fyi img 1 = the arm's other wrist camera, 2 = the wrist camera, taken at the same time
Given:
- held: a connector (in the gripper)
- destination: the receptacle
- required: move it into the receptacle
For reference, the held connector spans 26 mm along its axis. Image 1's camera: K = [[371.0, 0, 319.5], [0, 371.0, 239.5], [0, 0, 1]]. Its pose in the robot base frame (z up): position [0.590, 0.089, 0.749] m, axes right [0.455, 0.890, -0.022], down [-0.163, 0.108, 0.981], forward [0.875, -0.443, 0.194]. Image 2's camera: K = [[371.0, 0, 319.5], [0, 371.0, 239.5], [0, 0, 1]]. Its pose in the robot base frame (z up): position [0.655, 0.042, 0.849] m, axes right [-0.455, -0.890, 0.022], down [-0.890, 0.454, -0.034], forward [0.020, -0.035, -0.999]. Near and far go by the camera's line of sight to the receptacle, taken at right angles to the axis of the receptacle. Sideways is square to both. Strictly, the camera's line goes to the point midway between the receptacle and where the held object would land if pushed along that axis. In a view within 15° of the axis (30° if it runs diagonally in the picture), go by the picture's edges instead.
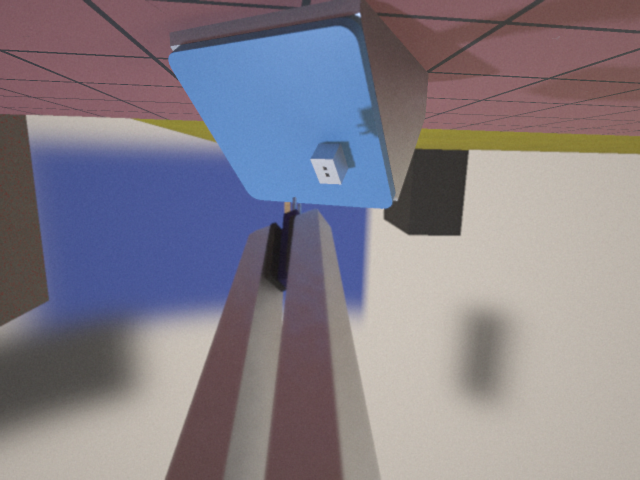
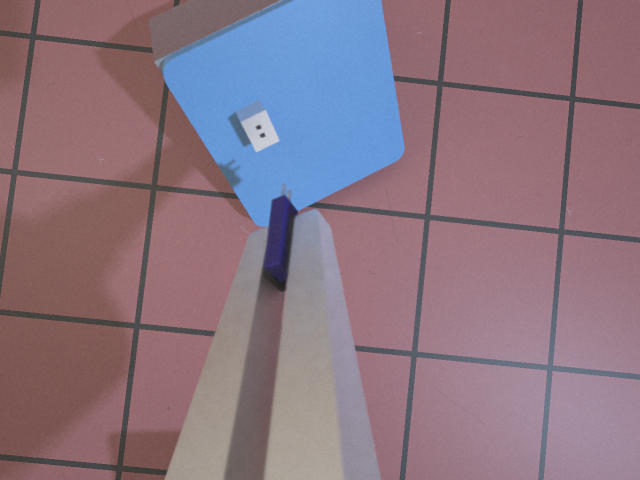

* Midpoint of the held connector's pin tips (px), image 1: [297, 201]
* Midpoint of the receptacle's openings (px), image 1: [326, 171]
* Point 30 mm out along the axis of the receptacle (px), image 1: [285, 253]
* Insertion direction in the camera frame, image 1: [0.35, -0.78, 0.51]
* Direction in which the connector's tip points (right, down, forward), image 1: [0.00, -0.76, 0.65]
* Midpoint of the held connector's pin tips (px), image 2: [286, 187]
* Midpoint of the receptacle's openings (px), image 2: [260, 131]
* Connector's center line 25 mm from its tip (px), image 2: [279, 270]
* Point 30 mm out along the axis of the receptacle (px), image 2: [294, 193]
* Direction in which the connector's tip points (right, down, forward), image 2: [0.00, -0.76, 0.65]
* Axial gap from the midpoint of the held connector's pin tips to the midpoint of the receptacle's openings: 18.1 mm
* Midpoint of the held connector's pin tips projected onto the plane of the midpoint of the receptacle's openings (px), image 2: [268, 153]
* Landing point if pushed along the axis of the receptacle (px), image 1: [321, 154]

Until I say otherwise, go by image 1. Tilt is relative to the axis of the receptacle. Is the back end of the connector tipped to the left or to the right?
right

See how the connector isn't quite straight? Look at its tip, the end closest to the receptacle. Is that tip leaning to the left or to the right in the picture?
Left

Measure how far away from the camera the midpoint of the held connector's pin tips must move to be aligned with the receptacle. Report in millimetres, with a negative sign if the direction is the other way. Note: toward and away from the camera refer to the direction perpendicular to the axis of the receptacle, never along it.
+5.8

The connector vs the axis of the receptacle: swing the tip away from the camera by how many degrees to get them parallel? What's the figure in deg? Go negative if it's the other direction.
-13.8

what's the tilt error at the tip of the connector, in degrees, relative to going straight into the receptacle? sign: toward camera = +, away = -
-13.8°

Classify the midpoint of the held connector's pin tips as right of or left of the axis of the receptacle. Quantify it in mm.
Left, 3.4 mm

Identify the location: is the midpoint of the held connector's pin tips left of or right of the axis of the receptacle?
Left

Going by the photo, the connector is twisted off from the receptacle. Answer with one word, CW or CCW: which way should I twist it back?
CW

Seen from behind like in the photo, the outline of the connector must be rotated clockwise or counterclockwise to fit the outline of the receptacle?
clockwise
